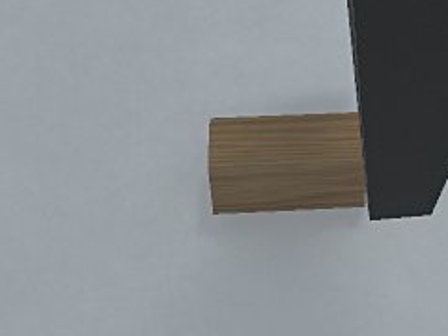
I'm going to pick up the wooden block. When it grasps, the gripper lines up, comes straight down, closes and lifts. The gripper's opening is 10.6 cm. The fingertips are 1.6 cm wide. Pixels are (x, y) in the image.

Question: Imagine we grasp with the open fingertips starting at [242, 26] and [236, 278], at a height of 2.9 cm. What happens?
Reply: The fingers miss it, and close on air.
